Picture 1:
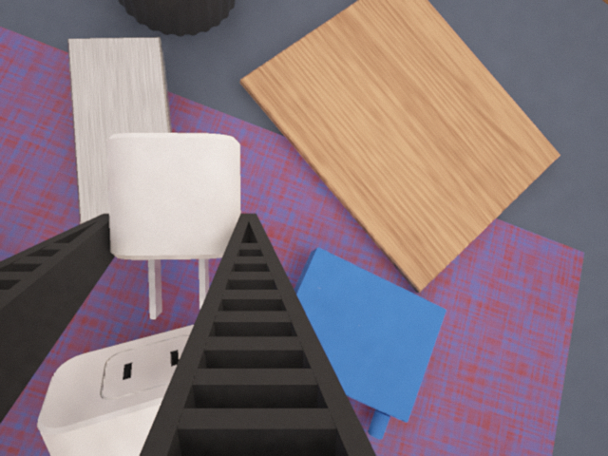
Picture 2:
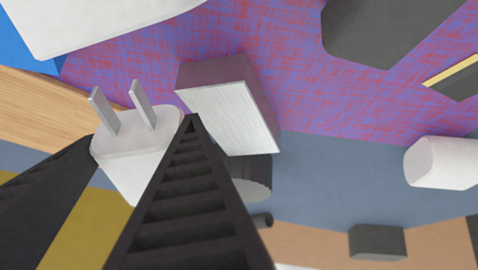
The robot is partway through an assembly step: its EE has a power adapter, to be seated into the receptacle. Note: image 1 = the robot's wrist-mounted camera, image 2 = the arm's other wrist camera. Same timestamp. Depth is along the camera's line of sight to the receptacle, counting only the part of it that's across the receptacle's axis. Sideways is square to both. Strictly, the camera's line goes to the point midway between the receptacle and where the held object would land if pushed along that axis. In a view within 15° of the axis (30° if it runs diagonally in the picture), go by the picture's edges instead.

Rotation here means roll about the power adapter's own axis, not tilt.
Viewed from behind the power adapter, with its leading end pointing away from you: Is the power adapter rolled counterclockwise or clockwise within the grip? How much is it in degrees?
counterclockwise, 4°
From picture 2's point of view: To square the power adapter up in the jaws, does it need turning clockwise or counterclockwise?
counterclockwise
